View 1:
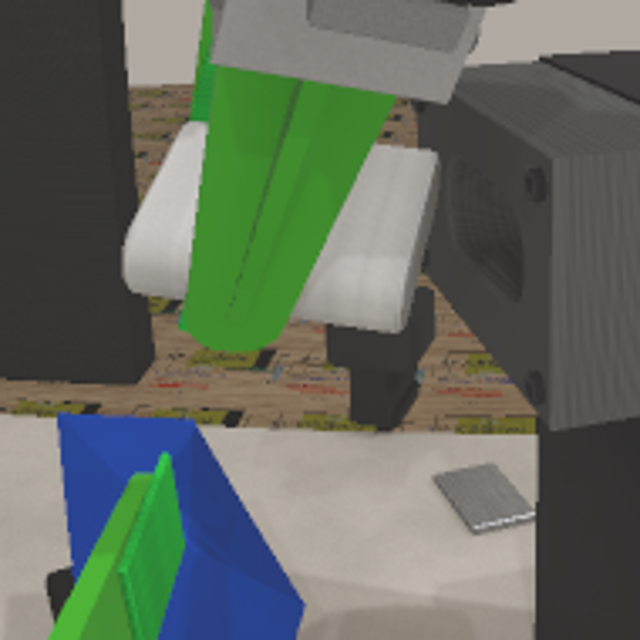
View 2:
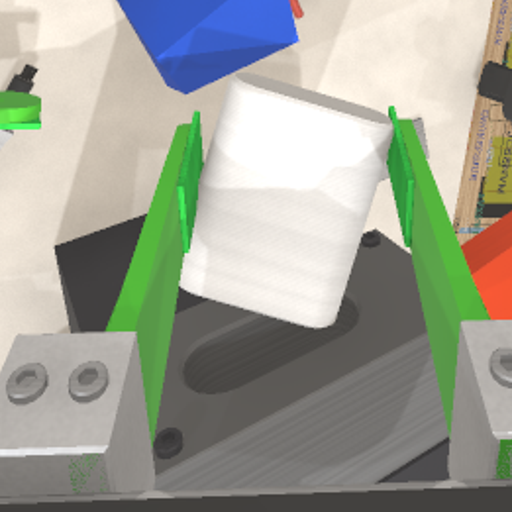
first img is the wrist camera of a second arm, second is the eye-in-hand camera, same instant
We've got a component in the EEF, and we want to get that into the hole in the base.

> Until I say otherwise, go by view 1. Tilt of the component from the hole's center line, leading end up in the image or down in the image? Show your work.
Leading end at [422, 239]
30 mm back along its center line: [260, 216]
If it were straight, that would be at [255, 257]
The difference has a component of 40.3 px up in the image
At about 5.62 px/mm, that's 40.3 / 5.62 = 7.2 mm
Its rear end leans asin(7.2 / 30) = 14° that way, so its leading end points down in the image
Answer: Down
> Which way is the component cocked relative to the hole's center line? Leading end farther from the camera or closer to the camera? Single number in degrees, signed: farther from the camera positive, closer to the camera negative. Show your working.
If it were straight, the component would be seen about 76° from end-on
It's seen about 97° from end-on
Its rear end leans 97 - 76 = 21° farther from the camera, so its leading end points closer to the camera
Answer: -21
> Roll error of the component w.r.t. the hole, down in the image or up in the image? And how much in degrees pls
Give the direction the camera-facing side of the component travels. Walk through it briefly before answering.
Across its leading end, its midline runs from [401, 318] to [440, 169]
Matched to the hole, that would run from [403, 273] to [437, 210]
So it's rolled about 27° down in the image
Answer: Down, 27°
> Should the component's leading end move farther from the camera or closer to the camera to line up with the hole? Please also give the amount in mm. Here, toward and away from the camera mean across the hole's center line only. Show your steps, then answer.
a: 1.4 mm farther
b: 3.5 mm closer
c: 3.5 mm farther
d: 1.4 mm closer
View 1: leading end at [422, 239], hole at [480, 227]
View 2: leading end at [253, 296], hole at [273, 335]
Let g be the gap along the axis, d the offset away from view 1's camera, and s the offset downward in view 1
s ≈ 0.8 mm
In view 1 it looks 10.6 mm out along the axis: 0.96 g + 0.28 d = 10.6
In view 2 it looks -3.3 mm across the axis (right is positive): 0.79 d - 0.62 s = -3.3
Solving: g = 12.1 mm, d = -3.5 mm
Answer: c
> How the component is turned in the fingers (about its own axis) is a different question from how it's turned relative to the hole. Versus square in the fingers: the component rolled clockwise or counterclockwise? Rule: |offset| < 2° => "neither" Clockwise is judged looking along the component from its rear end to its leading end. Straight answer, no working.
neither
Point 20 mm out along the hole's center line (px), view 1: [374, 239]
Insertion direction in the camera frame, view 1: [0.96, -0.10, 0.28]
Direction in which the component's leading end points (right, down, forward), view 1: [0.99, 0.13, -0.08]
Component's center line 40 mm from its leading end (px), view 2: [301, 137]
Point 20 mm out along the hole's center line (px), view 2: [262, 259]
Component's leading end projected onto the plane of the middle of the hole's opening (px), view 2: [260, 342]
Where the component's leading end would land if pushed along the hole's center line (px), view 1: [486, 231]
